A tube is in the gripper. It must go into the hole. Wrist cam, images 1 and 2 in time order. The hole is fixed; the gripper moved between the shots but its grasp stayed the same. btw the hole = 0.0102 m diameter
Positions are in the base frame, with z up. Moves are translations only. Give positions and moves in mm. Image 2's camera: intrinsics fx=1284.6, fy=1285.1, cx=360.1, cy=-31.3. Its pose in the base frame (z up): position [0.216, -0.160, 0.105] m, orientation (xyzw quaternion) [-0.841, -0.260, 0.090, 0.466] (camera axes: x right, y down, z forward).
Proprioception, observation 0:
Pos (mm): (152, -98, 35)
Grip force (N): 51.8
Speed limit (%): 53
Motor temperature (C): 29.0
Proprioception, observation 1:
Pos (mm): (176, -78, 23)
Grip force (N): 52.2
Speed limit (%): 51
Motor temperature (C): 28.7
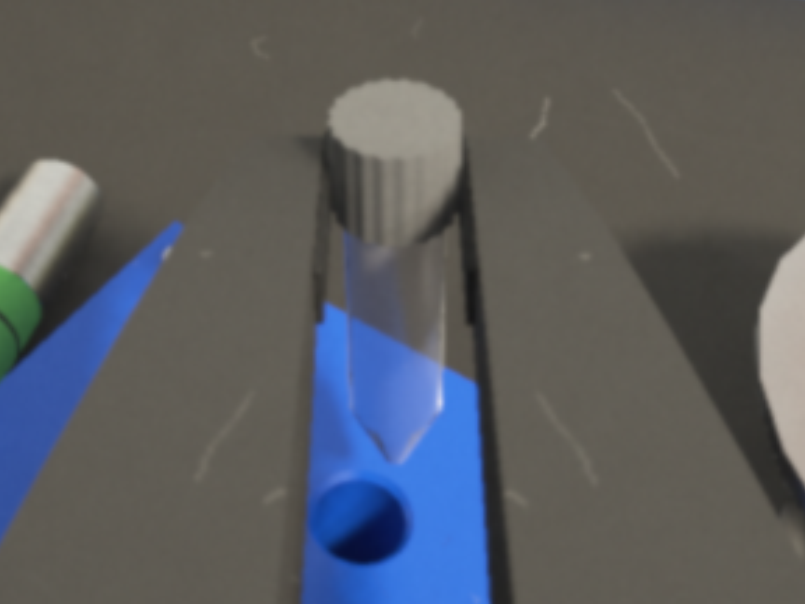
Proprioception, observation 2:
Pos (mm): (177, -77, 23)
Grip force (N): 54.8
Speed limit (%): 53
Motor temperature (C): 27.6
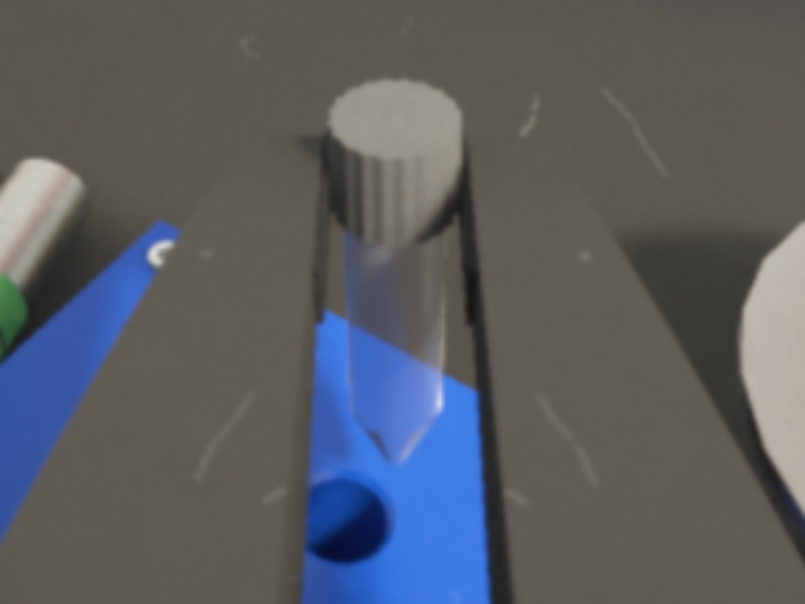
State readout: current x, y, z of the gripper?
(177, -77, 23)
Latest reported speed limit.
53%
